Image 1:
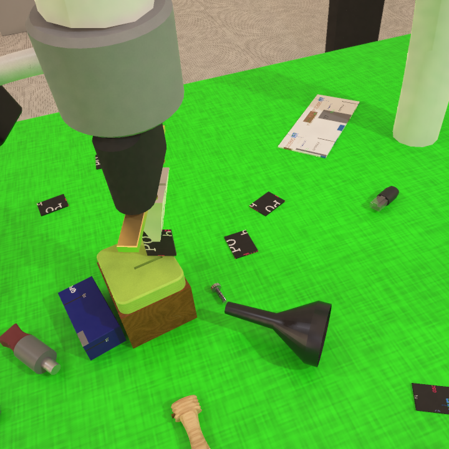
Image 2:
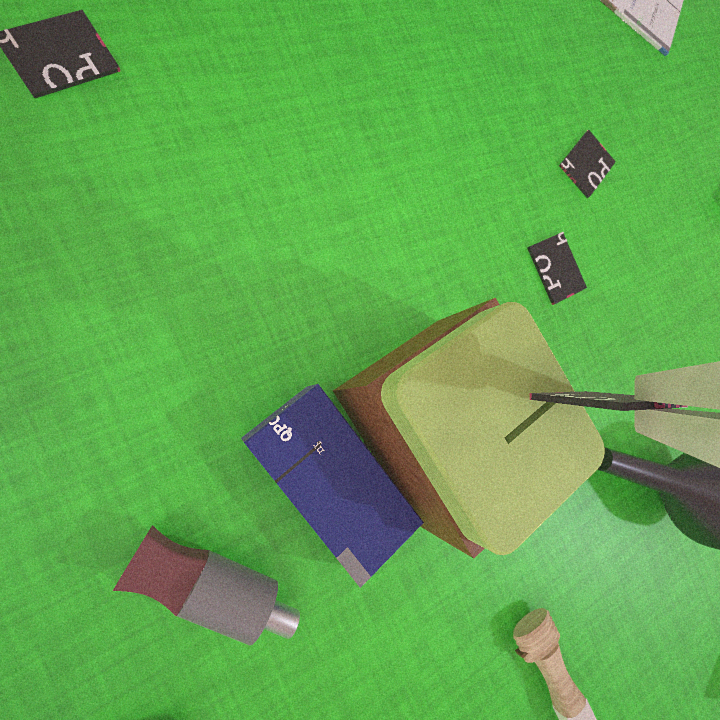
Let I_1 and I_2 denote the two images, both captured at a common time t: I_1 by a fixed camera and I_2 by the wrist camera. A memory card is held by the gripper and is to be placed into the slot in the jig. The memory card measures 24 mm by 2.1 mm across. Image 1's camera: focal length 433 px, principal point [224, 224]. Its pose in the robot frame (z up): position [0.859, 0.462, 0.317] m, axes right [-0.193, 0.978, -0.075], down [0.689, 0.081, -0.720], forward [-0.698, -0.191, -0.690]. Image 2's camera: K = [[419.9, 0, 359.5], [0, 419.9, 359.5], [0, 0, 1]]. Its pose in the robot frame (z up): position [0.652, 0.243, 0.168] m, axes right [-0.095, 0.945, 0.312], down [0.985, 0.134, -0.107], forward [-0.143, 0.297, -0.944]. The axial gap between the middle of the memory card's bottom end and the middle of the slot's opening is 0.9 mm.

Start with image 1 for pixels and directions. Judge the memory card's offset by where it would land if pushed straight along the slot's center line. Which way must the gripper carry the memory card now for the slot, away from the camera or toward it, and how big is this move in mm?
Toward the camera, 3.0 mm.
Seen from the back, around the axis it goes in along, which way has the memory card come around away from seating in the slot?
Clockwise
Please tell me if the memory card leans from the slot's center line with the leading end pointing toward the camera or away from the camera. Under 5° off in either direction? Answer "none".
away
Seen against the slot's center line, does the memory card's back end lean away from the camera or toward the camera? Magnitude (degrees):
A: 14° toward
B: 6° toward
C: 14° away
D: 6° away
B
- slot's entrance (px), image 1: [148, 262]
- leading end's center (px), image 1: [162, 254]
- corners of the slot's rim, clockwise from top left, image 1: [133, 267], [161, 255], [162, 257], [134, 269]
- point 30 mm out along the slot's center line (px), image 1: [140, 236]
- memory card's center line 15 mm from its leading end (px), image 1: [159, 243]
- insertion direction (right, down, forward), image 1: [0.07, 0.72, 0.69]
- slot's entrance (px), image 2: [532, 418]
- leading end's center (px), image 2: [558, 395]
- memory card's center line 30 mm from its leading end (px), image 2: [649, 404]
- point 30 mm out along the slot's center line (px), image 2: [615, 421]
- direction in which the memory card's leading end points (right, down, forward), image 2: [-0.35, 0.00, 0.94]
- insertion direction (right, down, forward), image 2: [-0.31, 0.11, 0.94]
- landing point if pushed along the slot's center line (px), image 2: [556, 395]
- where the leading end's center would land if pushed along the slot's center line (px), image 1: [162, 255]
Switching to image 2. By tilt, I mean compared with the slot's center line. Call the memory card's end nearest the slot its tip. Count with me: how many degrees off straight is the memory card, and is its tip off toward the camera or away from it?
2 degrees, toward the camera.
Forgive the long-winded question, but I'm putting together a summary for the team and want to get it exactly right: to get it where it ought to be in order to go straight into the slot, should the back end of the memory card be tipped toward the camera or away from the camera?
Toward
